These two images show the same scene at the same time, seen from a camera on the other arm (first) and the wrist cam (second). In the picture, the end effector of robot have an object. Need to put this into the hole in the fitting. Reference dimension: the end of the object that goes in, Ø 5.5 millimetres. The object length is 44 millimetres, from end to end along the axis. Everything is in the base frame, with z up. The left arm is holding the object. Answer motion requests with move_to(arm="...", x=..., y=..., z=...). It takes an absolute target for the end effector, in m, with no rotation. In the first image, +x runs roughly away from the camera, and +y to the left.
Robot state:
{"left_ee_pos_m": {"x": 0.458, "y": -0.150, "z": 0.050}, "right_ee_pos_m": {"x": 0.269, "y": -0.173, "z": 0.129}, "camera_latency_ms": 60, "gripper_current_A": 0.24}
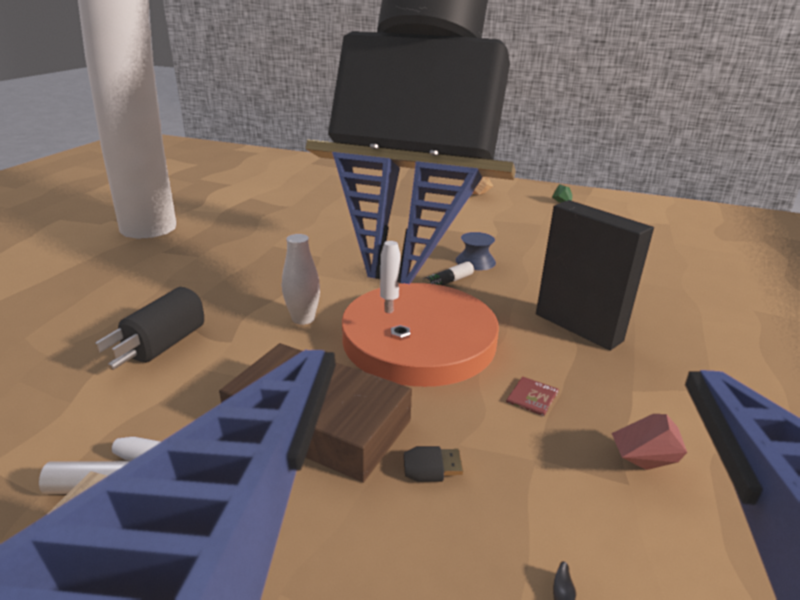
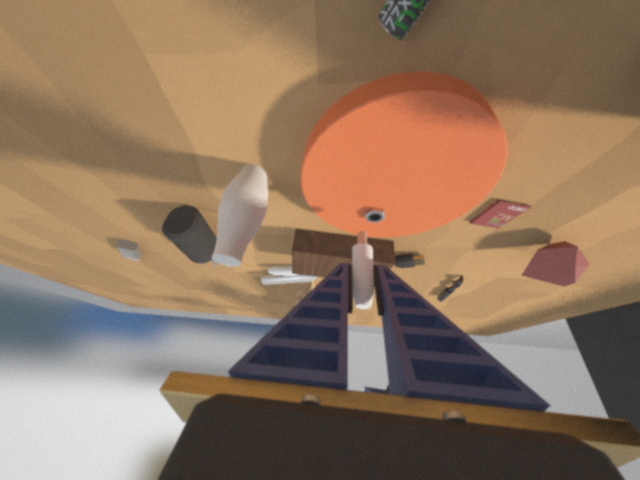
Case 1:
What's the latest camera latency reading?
60 ms
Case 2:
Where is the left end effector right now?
{"x": 0.458, "y": -0.150, "z": 0.050}
